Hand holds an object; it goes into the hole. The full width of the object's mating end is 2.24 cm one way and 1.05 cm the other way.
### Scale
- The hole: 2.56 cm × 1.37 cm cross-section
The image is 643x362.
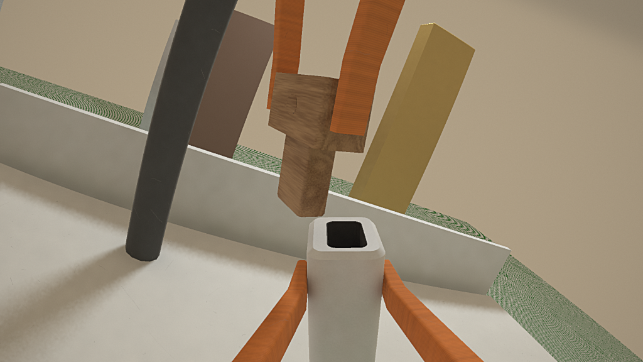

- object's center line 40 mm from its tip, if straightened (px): (297, 96)
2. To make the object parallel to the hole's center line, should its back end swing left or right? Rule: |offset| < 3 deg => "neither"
left
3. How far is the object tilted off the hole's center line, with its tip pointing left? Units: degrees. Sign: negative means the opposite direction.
10
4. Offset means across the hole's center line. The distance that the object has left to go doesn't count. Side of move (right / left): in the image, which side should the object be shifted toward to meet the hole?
Right
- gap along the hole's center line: 1.12 cm
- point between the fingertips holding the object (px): (307, 119)
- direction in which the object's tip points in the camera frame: [-0.17, 0.95, 0.25]
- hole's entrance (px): (345, 233)
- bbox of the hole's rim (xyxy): [327, 221, 367, 247]
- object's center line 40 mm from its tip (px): (316, 98)
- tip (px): (299, 205)
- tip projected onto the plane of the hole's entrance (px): (299, 233)
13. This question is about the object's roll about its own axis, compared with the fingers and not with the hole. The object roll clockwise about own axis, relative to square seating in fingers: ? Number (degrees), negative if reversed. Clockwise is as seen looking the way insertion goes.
3
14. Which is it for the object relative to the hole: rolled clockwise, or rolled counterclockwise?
counterclockwise
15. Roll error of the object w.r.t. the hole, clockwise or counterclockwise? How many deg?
counterclockwise, 27 deg
